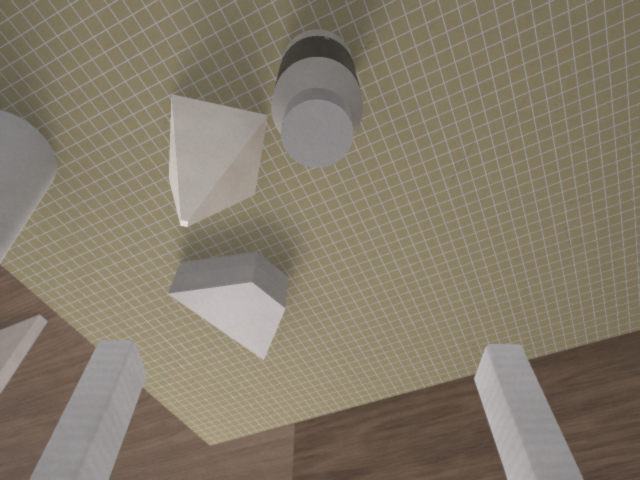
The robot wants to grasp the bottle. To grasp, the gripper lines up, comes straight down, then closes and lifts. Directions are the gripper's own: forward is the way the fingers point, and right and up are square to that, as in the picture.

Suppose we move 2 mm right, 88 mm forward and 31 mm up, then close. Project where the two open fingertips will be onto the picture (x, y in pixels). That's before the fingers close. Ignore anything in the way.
[200, 128] and [438, 132]

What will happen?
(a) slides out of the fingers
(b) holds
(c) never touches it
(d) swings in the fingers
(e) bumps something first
b
